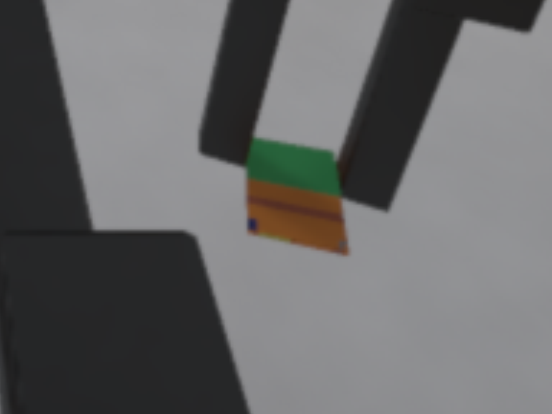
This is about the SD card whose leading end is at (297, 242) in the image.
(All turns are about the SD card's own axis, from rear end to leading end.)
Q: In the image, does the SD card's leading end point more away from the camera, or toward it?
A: Toward
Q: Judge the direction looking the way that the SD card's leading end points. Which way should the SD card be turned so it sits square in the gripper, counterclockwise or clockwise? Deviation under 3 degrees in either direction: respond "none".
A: Counterclockwise
